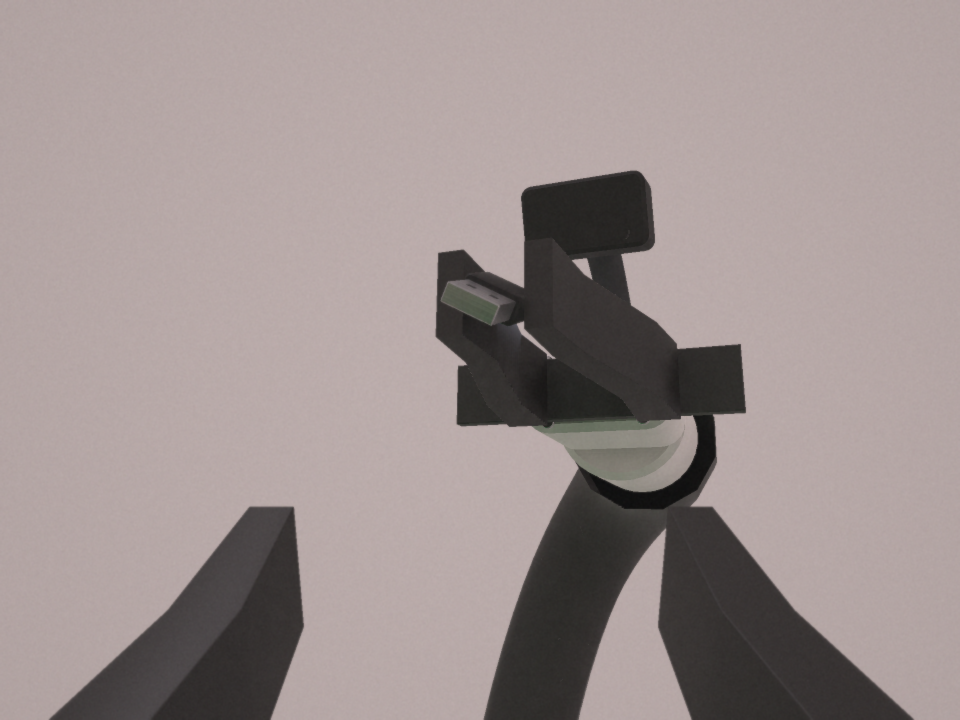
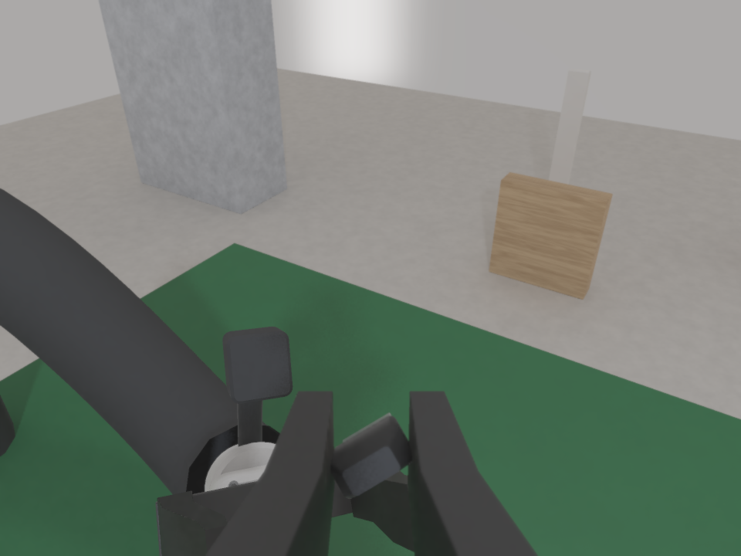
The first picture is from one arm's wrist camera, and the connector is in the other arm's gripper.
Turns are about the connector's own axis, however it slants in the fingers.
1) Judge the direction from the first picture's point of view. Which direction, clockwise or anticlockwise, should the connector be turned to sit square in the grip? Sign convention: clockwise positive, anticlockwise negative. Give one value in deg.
-30
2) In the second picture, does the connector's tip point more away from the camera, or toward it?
away
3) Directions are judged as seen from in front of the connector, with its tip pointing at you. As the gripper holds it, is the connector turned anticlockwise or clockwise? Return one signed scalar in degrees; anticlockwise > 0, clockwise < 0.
-30
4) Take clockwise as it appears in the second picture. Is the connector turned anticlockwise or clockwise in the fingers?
anticlockwise
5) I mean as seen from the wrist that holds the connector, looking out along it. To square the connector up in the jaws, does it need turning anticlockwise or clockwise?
clockwise
